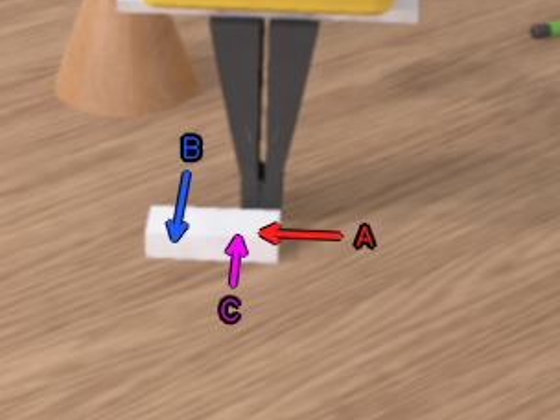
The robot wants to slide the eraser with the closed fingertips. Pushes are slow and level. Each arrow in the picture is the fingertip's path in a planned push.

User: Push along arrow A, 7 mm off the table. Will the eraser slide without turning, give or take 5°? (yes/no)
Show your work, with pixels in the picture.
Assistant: The push goes from (339, 236) to (262, 233).
In the picture, it goes mostly left.
The center of mass is at (213, 233).
The push's line passes through the center of mass.
Pushing left, through the center of mass, slides it with almost no turn.
Answer: yes
